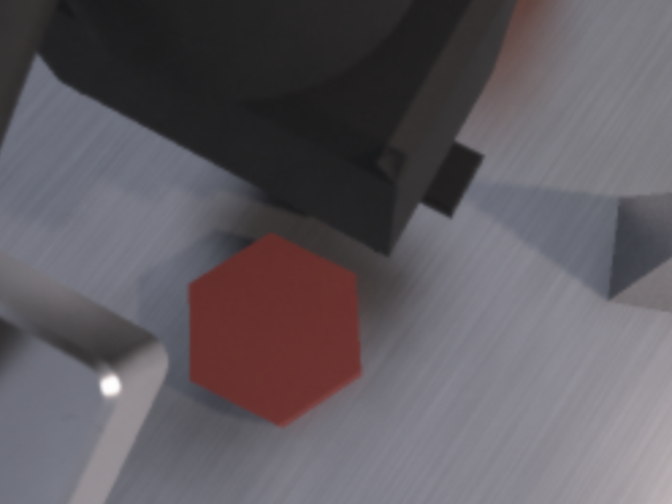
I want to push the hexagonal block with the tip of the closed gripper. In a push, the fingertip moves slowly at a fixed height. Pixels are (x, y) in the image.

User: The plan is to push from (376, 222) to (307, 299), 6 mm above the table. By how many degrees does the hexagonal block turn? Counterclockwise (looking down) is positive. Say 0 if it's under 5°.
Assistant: 0
